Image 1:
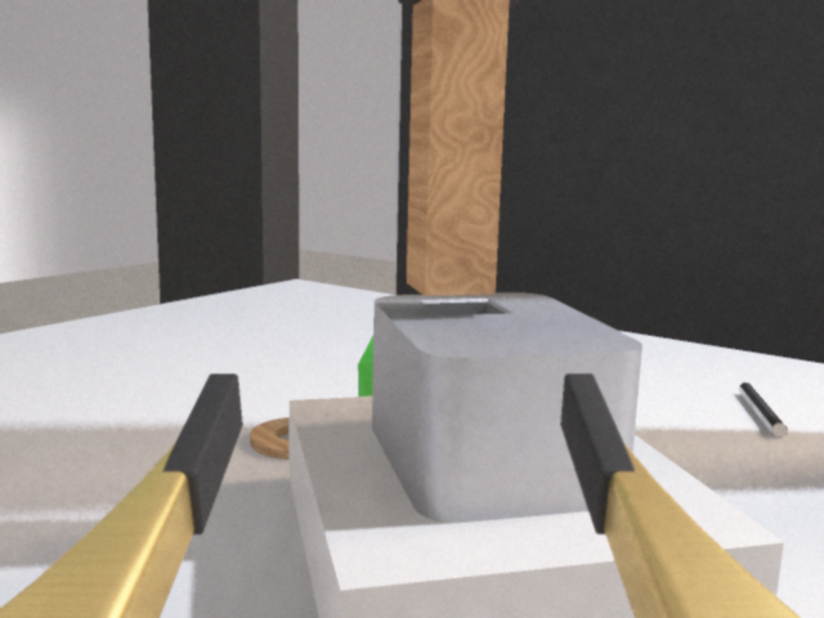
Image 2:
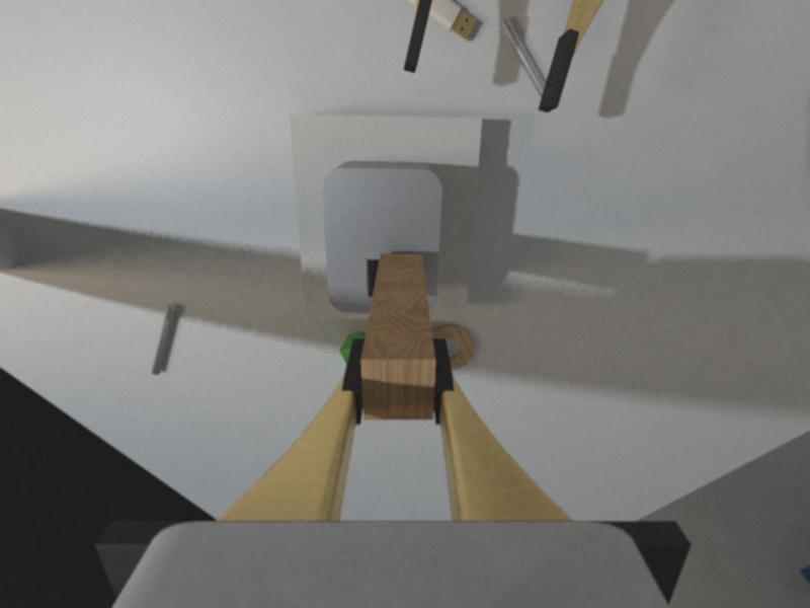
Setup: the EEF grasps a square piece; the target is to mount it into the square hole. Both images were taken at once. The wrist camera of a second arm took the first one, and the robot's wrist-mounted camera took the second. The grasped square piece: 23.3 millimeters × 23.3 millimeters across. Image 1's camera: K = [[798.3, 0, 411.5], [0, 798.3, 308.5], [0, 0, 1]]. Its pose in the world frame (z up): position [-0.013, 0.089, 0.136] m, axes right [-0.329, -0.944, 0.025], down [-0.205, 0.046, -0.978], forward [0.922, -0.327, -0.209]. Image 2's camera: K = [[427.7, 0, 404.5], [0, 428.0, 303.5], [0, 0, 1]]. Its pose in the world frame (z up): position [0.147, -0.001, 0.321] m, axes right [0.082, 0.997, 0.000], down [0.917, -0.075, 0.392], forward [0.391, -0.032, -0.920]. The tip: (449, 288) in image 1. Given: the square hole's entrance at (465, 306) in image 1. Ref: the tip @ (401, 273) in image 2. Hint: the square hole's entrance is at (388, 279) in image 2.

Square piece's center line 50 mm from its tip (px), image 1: (454, 133)
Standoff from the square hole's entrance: 7.8 mm
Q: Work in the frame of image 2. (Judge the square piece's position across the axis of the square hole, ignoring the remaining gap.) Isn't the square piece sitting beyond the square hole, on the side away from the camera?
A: No
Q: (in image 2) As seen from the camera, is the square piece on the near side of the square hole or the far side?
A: near
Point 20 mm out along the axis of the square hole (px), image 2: (386, 291)
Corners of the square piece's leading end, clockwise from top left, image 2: (380, 253), (421, 253), (421, 292), (381, 292)
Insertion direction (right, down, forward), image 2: [0.00, -0.39, 0.92]
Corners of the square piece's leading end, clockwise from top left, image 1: (406, 282), (471, 281), (495, 294), (424, 295)
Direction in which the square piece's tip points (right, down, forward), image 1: [-0.03, 0.98, 0.21]
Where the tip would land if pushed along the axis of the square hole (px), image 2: (401, 269)
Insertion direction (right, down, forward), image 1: [-0.03, 0.98, 0.21]
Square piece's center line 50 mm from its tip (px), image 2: (400, 308)
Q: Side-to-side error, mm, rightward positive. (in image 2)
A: 7.5 mm
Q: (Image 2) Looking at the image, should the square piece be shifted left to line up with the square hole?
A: Yes
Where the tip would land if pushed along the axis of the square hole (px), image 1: (448, 311)
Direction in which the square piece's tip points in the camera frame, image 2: [0.00, -0.39, 0.92]
